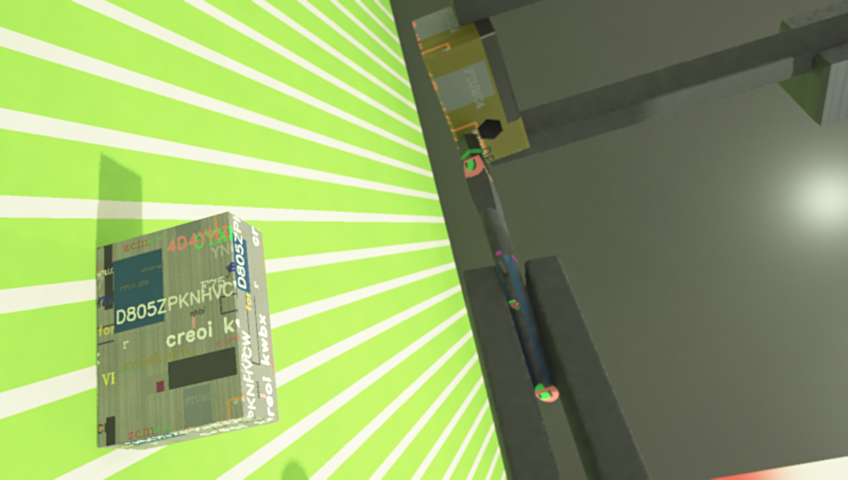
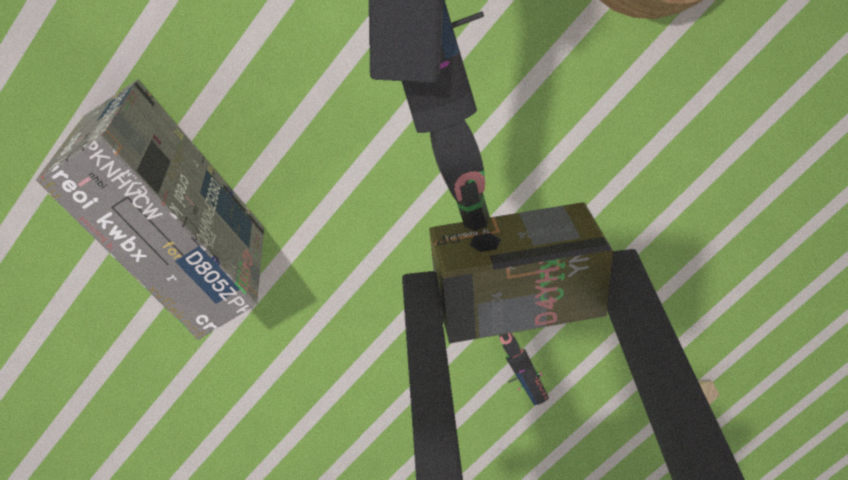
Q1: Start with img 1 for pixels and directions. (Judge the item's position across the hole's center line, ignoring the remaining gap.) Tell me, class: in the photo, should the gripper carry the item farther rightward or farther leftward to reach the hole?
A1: It should carry it farther rightward.

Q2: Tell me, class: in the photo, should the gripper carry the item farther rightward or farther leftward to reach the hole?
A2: It should carry it farther rightward.

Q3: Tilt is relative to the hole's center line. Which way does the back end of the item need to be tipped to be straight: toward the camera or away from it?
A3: The back end needs to be tipped toward the camera.

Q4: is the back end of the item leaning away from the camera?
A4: yes

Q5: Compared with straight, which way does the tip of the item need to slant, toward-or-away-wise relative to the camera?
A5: Away from the camera

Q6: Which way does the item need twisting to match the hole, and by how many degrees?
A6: Clockwise, 5°

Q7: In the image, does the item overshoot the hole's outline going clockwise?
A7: No.

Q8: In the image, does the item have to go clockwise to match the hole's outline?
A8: Yes.
